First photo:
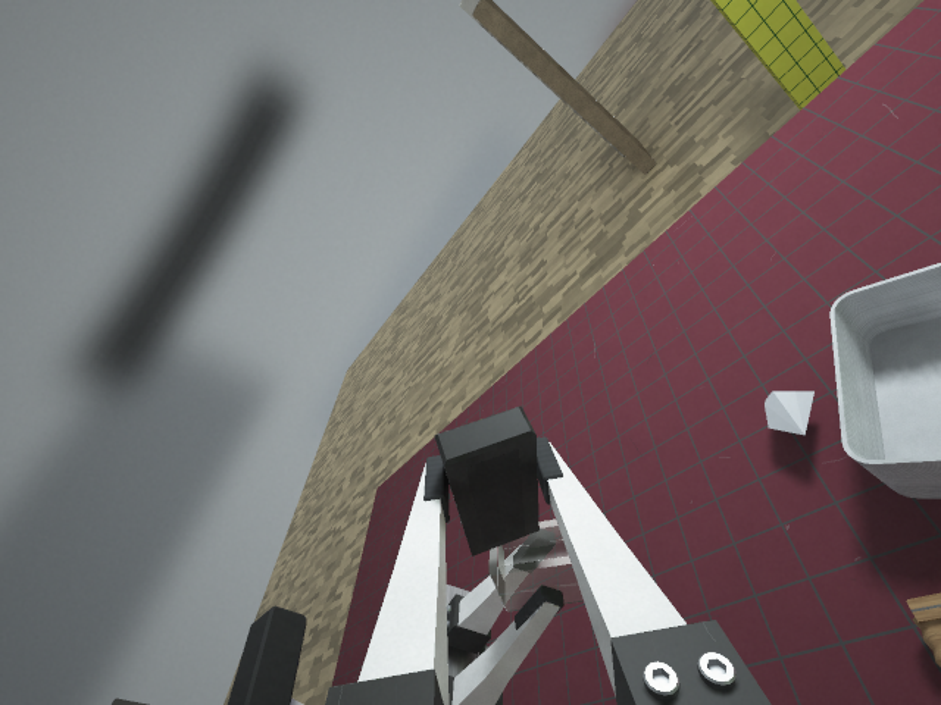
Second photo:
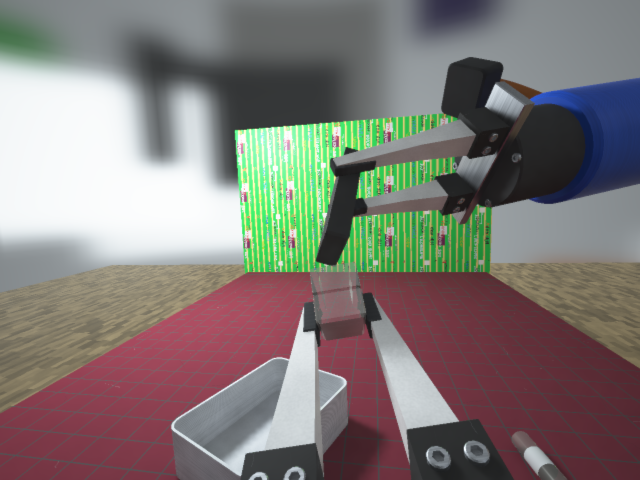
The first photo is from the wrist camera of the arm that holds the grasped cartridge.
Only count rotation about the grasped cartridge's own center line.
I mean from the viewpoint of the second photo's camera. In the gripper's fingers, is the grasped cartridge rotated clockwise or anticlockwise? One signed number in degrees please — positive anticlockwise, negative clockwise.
-11.0

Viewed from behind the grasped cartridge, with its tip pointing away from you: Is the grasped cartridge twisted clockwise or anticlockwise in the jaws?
anticlockwise

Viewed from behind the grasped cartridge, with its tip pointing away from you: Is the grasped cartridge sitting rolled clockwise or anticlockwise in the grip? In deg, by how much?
anticlockwise, 11.0°

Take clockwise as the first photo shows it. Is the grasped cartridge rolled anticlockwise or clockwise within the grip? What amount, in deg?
anticlockwise, 11.0°

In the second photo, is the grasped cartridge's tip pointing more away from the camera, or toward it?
toward
